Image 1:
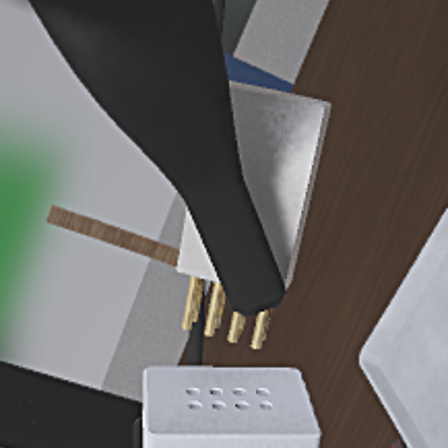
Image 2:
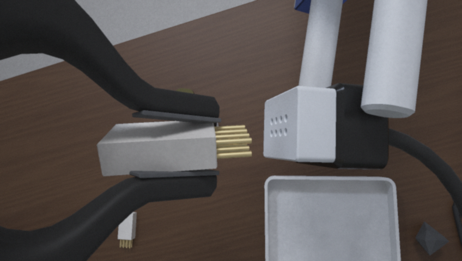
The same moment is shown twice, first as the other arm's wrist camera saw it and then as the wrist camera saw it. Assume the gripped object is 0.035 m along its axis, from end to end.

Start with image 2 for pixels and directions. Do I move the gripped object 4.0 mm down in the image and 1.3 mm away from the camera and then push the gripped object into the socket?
Not yet. That move goes the wrong way. Tilt the gripped object's back end 6° up in the image and 6° towards the camera, pivoting on its tip. Turn it 21° counterclockwise, as seen from its back end. Move the gripped object 4.0 mm up in the image and 1.3 mm away from the camera. Then slide it straight in.
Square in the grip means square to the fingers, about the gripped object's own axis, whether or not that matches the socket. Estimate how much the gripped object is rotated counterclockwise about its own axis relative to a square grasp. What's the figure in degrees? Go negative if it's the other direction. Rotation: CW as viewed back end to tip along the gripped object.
-22
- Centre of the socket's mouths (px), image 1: [229, 398]
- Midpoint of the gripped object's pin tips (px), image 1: [223, 333]
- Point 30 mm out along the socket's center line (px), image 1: [248, 205]
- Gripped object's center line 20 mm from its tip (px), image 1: [250, 200]
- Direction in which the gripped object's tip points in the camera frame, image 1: [-0.17, 0.85, 0.49]
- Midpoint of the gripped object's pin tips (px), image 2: [247, 139]
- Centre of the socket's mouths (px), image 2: [278, 126]
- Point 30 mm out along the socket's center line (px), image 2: [165, 120]
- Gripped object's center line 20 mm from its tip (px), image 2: [170, 144]
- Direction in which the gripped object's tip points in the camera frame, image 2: [0.99, -0.06, 0.09]
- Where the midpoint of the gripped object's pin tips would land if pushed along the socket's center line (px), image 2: [279, 141]
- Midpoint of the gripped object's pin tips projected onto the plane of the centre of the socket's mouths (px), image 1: [219, 383]
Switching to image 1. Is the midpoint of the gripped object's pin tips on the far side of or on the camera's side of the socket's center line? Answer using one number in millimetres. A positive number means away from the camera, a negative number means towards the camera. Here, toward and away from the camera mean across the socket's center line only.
3.8
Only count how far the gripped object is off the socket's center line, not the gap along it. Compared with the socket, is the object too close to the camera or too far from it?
Too far
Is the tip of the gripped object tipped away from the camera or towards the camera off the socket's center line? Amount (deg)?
6° towards
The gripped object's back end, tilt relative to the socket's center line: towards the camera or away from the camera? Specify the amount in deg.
6° away
